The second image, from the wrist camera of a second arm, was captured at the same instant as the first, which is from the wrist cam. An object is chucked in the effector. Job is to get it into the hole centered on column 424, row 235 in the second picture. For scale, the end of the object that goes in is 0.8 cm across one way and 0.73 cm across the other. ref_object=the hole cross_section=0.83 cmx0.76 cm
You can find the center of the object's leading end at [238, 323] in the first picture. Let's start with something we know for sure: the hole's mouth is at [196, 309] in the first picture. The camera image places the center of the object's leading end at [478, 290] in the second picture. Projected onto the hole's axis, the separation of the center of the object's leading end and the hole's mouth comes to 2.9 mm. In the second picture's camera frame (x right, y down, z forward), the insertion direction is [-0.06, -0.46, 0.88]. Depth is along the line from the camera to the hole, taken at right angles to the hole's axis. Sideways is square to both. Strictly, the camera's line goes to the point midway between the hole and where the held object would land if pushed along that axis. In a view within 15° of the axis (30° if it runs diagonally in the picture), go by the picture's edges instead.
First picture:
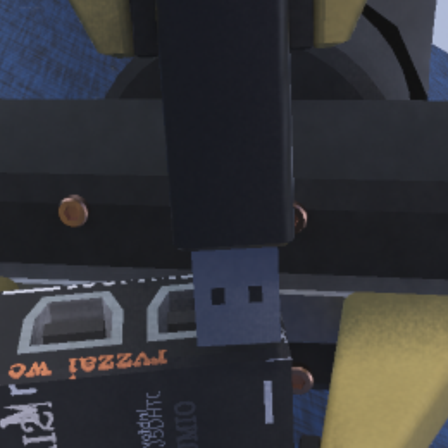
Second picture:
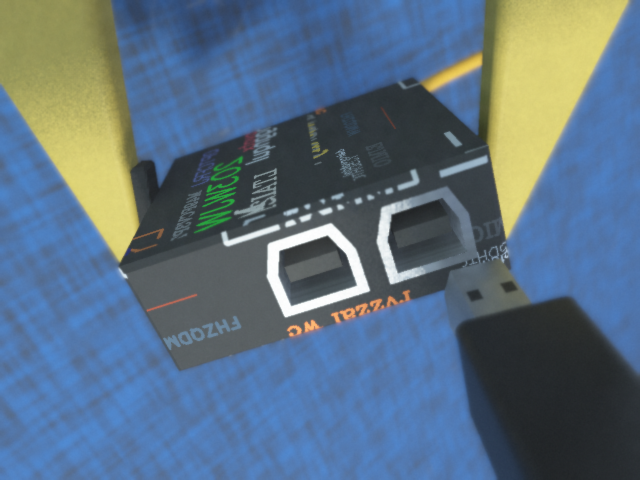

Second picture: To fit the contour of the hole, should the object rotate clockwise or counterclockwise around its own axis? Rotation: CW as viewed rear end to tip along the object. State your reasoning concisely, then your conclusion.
Across its tip, its midline runs from [443, 299] to [513, 281]
Matched to the hole, that would run from [444, 300] to [512, 279]
So it's rolled about 4° clockwise
Answer: counterclockwise

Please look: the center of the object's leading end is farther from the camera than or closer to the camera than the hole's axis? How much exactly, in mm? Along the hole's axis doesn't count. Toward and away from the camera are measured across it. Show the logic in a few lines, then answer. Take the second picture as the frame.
The second picture: tip at [478, 290], hole at [424, 235]
The first picture: tip at [238, 323], hole at [196, 309]
Let g be the gap along the axis, d the offset away from the second picture's camera, and s the offset to the right in the second picture
s ≈ 2.3 mm
In the second picture it looks 8.3 mm out along the axis: 0.5 g + 0.87 d - 0.03 s = 8.3
In the first picture it looks -1.7 mm out along the axis: 0.83 g - 0.55 d + 0.13 s = -1.7
Solving: g = 2.9 mm, d = 8.0 mm
Answer: 8.0 mm farther
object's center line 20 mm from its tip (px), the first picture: [228, 139]
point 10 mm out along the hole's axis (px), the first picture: [191, 226]
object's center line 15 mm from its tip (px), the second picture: [531, 379]
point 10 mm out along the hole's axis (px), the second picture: [448, 281]
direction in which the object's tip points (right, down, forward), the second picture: [-0.06, -0.46, 0.88]
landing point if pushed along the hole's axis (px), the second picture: [470, 277]
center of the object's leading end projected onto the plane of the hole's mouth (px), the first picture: [239, 348]

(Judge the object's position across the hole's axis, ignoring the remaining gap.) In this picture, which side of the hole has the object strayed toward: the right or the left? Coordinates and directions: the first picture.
It has strayed toward the right.

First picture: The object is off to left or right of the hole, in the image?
Right
